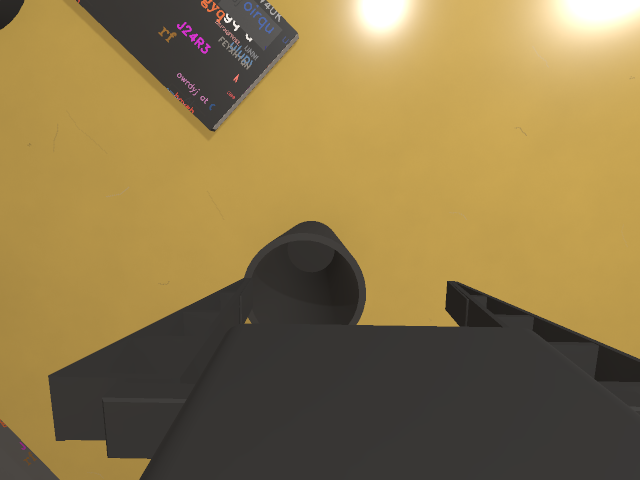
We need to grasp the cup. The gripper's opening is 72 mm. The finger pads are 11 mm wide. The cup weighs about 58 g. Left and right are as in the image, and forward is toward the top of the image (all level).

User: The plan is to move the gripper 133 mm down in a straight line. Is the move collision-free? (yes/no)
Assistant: no
